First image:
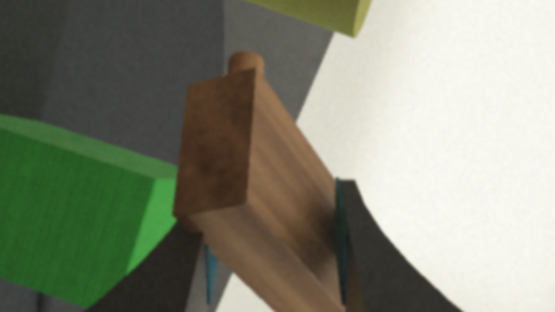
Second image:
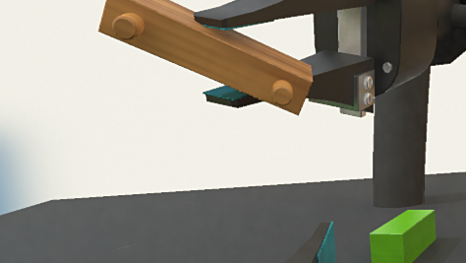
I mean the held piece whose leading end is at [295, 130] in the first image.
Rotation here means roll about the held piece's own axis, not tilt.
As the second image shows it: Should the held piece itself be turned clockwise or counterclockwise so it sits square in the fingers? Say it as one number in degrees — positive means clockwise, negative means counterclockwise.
-24

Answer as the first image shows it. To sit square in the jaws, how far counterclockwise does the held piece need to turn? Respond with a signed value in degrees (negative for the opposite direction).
-24

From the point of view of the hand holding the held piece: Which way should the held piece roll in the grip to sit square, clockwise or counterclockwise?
clockwise

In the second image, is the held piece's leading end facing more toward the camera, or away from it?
toward
